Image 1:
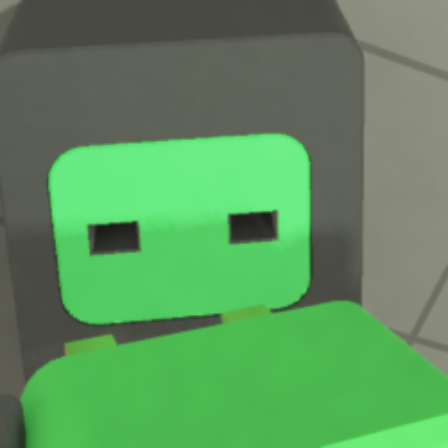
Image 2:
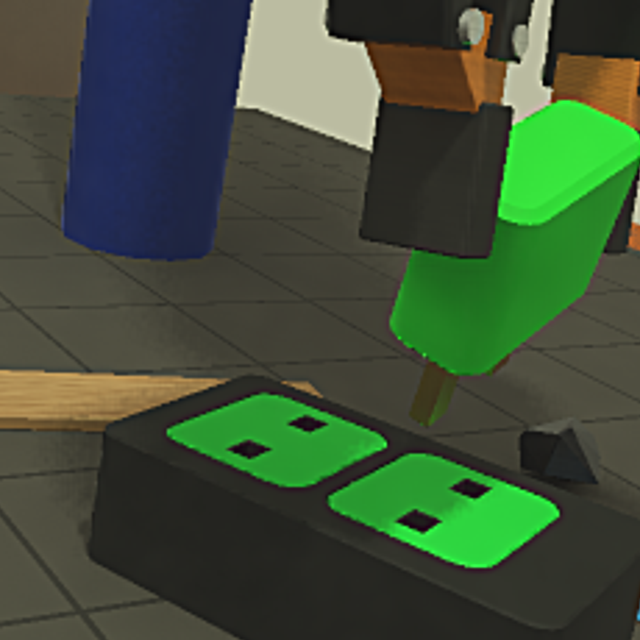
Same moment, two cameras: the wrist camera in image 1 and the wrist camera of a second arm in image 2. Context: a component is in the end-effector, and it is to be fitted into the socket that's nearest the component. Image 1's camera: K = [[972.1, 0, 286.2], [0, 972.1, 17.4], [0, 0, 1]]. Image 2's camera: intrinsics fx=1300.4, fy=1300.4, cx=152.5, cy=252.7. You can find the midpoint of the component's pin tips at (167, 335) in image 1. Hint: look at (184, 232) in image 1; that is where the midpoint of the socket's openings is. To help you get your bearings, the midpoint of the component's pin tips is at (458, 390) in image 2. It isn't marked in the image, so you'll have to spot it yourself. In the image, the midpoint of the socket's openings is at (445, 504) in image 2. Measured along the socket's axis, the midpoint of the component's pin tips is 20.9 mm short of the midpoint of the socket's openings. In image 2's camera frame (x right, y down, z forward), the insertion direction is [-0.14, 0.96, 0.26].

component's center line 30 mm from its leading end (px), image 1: (237, 439)
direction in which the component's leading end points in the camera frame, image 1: [-0.37, -0.08, 0.92]
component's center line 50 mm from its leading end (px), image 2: (545, 161)
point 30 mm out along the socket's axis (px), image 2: (478, 352)
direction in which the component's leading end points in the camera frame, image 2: [-0.14, 0.80, 0.58]
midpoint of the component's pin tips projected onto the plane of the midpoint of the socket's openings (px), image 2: (436, 493)
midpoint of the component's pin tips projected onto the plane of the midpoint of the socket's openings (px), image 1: (167, 251)

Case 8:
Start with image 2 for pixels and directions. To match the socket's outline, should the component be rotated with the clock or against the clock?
against

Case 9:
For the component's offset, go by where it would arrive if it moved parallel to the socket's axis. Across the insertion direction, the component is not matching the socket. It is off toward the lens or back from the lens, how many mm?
Back from the lens, 4 mm.

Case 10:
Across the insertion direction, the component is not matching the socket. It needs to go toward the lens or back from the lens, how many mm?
Toward the lens, 4 mm.

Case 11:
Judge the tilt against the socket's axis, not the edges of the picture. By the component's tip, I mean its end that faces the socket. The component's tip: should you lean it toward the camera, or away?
toward

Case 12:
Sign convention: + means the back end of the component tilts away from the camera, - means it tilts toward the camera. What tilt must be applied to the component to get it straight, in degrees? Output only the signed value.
+19.6

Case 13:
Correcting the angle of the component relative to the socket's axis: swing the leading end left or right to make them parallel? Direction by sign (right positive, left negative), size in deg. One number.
6.8

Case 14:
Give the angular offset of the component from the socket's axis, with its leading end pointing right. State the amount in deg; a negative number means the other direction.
-6.8
